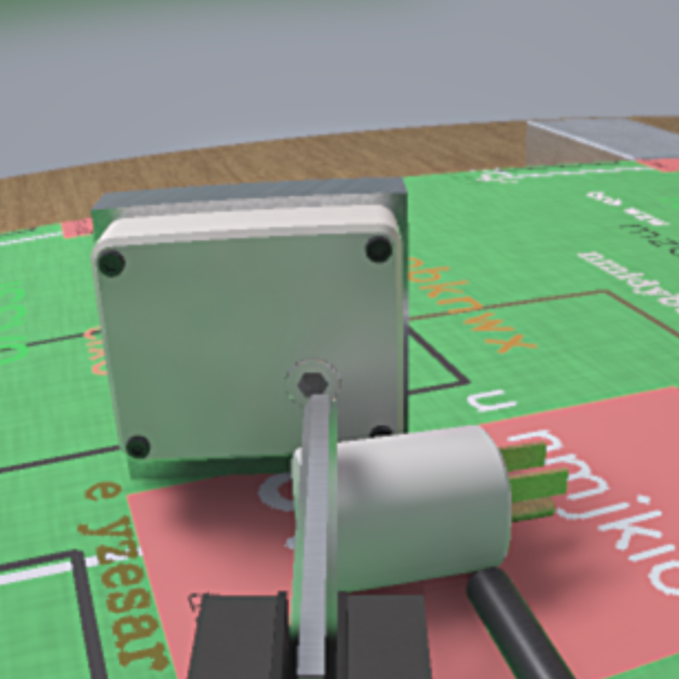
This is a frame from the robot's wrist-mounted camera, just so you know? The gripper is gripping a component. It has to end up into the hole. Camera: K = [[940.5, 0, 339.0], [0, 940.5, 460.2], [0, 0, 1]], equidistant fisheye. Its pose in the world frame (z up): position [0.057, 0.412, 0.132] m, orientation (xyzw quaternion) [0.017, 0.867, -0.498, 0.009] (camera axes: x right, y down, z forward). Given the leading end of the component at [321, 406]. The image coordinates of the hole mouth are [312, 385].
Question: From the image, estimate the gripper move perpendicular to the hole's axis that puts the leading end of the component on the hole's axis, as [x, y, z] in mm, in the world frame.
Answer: [2.2, 0.0, -6.3]
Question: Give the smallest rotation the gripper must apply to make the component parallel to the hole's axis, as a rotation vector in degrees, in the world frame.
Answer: [1, 0, 1]
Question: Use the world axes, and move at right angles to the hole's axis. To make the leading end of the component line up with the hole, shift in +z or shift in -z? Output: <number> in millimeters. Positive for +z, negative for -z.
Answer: -6.3
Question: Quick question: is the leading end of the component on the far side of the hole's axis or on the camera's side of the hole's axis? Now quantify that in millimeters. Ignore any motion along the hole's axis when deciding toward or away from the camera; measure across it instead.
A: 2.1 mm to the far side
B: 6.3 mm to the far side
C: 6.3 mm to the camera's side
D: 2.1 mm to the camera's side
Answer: C
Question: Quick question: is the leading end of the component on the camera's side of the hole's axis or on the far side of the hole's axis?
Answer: Camera's side
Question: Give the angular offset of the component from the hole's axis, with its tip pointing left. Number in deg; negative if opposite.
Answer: -1.2
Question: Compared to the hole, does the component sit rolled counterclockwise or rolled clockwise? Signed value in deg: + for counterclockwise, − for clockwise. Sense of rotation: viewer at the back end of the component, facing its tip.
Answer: -1.9
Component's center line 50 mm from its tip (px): [316, 545]
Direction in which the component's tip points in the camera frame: [0.00, -0.51, 0.86]
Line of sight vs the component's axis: 27.6 degrees
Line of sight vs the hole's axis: 25.6 degrees
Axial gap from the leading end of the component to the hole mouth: 23.9 mm
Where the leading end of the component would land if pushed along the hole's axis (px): [320, 360]
